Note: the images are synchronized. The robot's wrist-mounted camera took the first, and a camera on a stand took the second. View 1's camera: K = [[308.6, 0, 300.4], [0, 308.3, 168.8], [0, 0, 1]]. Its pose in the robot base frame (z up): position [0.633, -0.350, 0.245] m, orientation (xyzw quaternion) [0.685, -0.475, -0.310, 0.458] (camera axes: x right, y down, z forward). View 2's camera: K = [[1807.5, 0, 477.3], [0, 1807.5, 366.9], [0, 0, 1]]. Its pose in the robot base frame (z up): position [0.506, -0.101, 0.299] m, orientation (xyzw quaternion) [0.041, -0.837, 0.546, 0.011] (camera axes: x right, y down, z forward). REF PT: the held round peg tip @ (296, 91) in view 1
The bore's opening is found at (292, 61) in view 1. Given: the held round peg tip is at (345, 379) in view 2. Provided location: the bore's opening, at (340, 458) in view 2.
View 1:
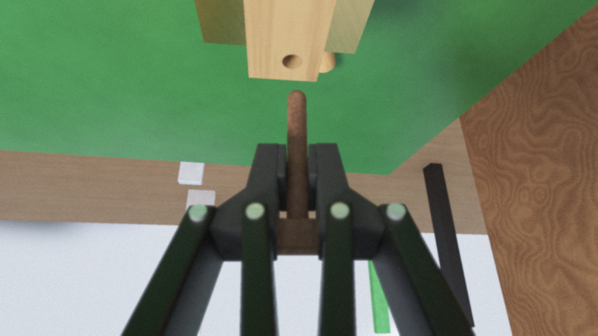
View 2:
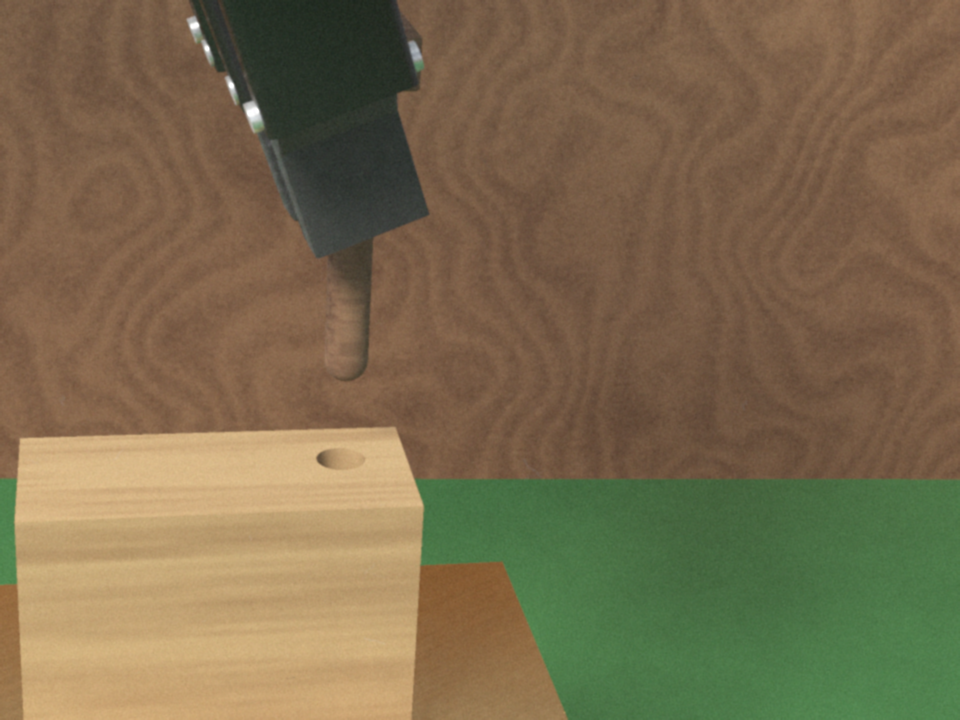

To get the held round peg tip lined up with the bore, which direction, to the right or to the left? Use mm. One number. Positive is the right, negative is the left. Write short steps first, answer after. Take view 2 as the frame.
Tip at (345, 379), bore at (340, 458)
Gap along the axis ≈ 14.5 mm
Pushed straight in, it lands at (342, 453)
Its miss has a component of 2.1 px to the right
Scale that way ≈ 5.69 px/mm
Offset = 2.1 / 5.69 = 0.4 mm
Answer: -0.4
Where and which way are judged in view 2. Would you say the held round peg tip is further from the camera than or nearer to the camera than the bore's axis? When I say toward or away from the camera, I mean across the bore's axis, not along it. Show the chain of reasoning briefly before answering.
View 2: tip at (345, 379), bore at (340, 458)
View 1: tip at (296, 91), bore at (292, 61)
Let g be the gap along the axis, d the offset away from view 2's camera, and s the offset to the right in view 2
s ≈ 0.4 mm
In view 2 it looks 13.8 mm out along the axis: 0.89 g + 0.45 d = 13.8
In view 1 it looks 1.9 mm across the axis (right is positive): 0.97 d - 0.23 s = 1.9
Solving: g = 14.5 mm, d = 2.1 mm
Answer: further
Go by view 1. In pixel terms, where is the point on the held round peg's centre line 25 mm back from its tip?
(297, 147)
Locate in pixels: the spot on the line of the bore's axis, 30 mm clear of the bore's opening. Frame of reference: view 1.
(292, 124)
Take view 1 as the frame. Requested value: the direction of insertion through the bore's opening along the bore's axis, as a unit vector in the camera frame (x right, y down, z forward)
[-0.01, -0.92, 0.39]
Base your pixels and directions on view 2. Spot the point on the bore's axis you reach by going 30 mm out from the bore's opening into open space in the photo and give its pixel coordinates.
(346, 300)
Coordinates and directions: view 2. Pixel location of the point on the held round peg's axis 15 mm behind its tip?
(348, 298)
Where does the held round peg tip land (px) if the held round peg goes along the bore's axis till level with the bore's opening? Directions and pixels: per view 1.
(296, 63)
